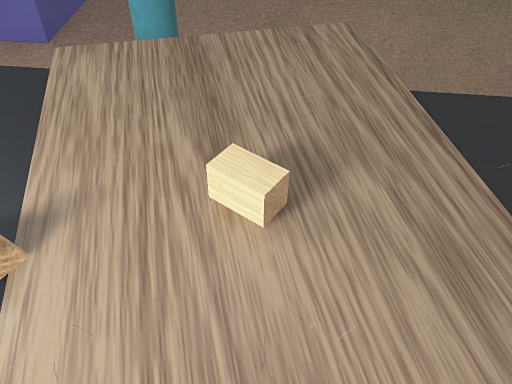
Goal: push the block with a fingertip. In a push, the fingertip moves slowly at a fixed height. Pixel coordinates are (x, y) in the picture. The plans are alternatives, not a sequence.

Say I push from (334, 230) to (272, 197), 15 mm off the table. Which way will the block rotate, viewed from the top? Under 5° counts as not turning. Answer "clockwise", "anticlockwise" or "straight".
straight

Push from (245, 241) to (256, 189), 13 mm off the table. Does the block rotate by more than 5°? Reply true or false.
true

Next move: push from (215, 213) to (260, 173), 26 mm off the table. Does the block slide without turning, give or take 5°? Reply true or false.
false

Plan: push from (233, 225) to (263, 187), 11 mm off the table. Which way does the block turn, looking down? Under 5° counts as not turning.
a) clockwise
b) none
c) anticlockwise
c

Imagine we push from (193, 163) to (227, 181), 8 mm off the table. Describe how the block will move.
It slides along with almost no turn.

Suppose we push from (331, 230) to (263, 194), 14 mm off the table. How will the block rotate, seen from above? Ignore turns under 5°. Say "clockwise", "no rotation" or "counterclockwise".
no rotation

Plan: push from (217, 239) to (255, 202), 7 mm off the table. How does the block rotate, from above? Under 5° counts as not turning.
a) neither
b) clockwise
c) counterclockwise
c

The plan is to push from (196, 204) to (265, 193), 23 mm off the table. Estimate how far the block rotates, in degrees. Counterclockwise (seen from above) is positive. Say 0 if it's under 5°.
33

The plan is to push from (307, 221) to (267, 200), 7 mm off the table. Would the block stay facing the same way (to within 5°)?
Yes

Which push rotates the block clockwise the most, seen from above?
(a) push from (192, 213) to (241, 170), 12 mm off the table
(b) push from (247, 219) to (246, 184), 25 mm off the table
(a)
